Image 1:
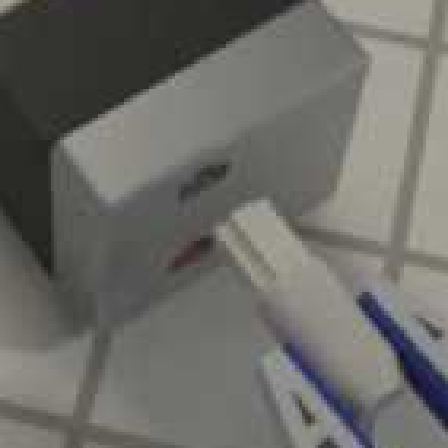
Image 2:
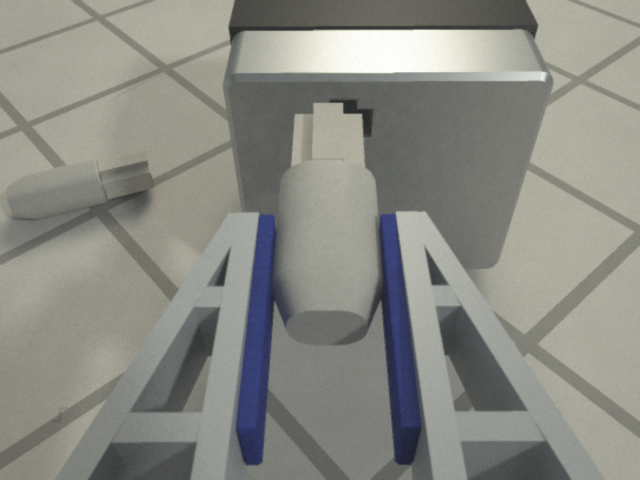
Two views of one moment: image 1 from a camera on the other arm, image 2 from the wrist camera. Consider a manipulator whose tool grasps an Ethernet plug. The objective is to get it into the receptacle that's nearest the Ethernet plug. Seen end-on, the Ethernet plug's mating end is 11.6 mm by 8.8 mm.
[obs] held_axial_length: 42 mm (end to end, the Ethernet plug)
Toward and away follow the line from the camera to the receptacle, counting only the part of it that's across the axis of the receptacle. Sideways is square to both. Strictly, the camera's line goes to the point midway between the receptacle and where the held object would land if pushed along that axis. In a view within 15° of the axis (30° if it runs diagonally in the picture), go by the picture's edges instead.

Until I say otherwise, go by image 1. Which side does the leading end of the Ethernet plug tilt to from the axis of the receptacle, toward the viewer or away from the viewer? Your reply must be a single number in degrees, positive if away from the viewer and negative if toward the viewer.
-1
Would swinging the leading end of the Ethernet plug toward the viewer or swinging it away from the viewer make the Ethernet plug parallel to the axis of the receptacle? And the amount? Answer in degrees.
1° away
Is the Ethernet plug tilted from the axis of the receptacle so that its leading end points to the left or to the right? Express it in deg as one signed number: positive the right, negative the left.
1
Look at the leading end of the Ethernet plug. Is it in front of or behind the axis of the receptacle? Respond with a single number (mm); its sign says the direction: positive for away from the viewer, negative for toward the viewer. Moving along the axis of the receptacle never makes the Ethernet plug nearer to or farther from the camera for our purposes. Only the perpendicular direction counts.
-9.7
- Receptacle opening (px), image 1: (203, 182)
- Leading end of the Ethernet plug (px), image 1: (237, 221)
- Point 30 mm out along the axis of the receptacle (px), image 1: (297, 300)
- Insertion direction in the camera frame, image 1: [-0.54, -0.70, 0.47]
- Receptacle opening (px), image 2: (342, 123)
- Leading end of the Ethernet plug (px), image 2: (328, 128)
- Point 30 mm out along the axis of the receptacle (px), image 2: (346, 228)
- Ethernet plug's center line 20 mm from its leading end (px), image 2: (327, 207)
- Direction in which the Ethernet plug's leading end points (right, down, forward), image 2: [0.01, -0.73, 0.68]
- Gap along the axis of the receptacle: 14.1 mm
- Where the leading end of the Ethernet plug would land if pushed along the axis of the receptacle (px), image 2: (328, 84)
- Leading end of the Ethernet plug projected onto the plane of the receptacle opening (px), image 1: (193, 166)
